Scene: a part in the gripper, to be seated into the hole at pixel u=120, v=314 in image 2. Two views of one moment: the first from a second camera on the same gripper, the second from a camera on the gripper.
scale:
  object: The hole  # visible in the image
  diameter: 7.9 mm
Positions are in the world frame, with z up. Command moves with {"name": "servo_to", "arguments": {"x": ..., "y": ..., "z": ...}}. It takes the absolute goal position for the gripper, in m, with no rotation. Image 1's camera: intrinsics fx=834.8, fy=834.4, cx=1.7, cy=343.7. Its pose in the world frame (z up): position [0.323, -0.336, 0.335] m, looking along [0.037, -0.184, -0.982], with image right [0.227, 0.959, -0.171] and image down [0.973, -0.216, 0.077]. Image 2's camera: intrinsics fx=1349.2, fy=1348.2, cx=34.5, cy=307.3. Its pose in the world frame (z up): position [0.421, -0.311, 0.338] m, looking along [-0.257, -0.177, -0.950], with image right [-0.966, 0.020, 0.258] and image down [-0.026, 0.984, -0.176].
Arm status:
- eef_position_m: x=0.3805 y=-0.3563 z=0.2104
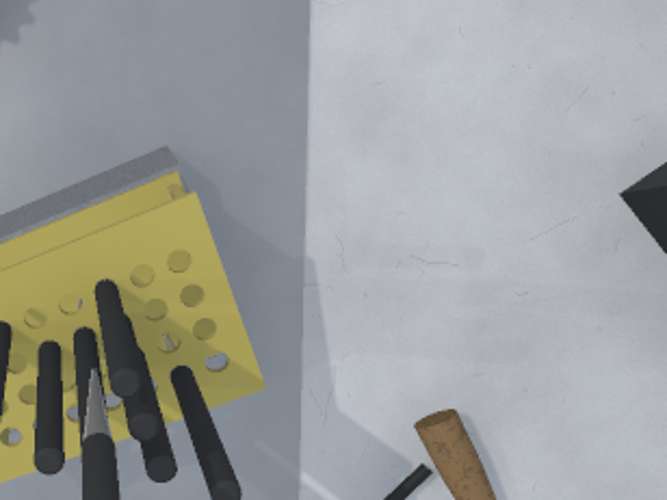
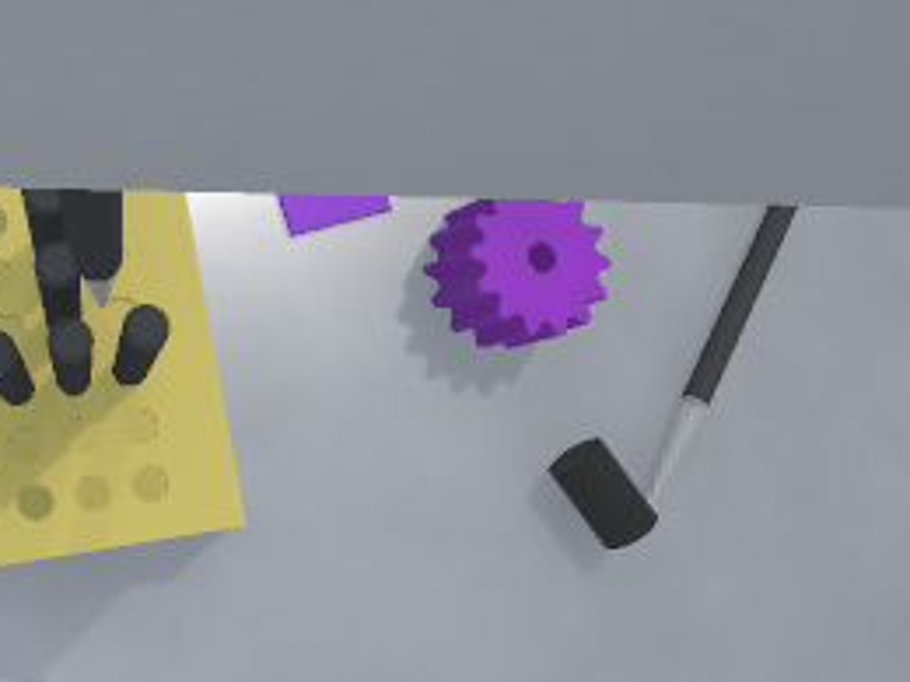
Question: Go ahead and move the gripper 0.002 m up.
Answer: {"name": "servo_to", "arguments": {"x": 0.3805, "y": -0.3563, "z": 0.2124}}
